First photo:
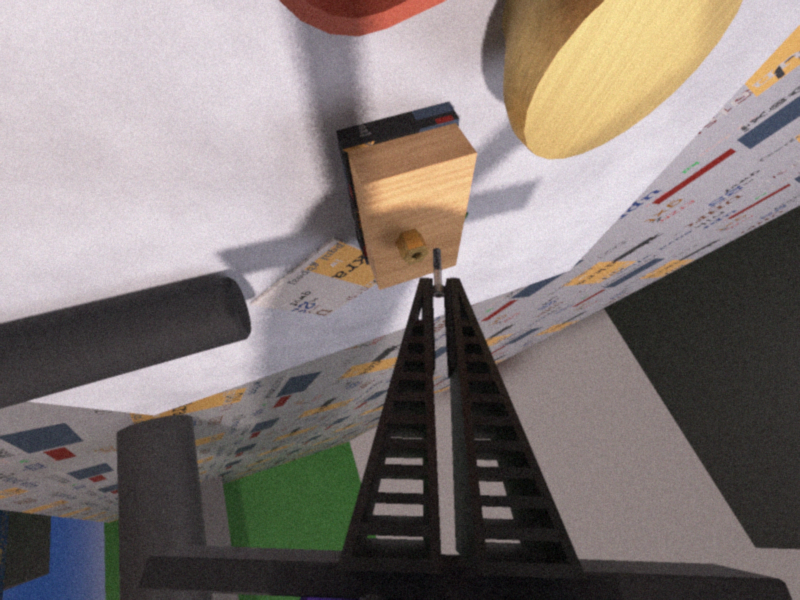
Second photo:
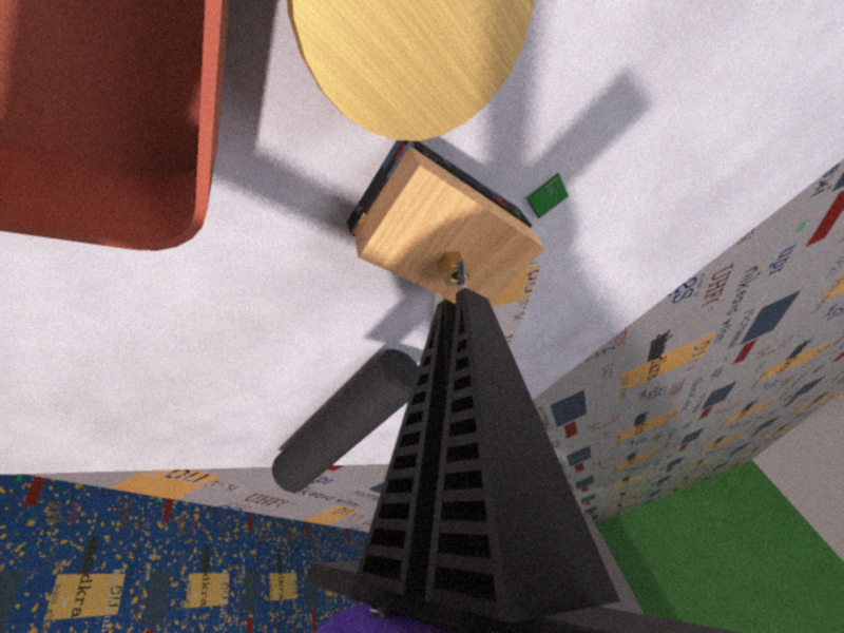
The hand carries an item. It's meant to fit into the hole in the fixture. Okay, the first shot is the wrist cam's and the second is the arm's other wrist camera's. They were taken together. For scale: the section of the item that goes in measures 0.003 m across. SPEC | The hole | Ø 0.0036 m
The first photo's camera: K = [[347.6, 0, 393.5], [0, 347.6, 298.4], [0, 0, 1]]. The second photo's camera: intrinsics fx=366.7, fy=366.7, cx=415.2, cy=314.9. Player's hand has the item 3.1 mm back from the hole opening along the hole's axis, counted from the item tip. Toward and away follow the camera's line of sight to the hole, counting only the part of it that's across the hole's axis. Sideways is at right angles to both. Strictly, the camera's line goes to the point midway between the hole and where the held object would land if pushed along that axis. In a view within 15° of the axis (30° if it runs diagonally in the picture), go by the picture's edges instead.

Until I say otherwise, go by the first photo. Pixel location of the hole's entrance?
(416, 256)
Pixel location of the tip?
(436, 249)
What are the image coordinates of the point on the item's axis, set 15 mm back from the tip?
(438, 285)
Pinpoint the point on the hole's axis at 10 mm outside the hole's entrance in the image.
(426, 277)
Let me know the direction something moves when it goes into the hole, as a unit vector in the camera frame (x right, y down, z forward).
[-0.33, -0.81, 0.48]
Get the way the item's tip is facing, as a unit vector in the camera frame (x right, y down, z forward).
[0.03, -0.87, 0.49]
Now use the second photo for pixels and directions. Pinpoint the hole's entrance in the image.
(456, 276)
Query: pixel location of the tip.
(460, 263)
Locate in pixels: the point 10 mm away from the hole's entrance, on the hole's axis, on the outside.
(464, 294)
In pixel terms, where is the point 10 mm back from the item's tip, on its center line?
(461, 287)
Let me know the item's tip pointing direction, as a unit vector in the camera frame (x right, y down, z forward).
[0.03, -0.87, 0.49]
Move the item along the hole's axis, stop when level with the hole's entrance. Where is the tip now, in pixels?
(458, 258)
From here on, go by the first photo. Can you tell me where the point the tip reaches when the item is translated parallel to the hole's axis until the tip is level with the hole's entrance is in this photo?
(433, 243)
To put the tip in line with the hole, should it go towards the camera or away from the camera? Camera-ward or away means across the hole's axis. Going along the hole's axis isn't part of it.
Away
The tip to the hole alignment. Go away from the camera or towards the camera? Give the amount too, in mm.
Away, 2 mm
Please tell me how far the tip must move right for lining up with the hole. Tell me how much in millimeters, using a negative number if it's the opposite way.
-8
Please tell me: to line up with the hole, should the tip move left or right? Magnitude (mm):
Left, 8 mm
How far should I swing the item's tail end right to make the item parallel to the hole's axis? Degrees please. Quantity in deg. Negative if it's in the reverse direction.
20
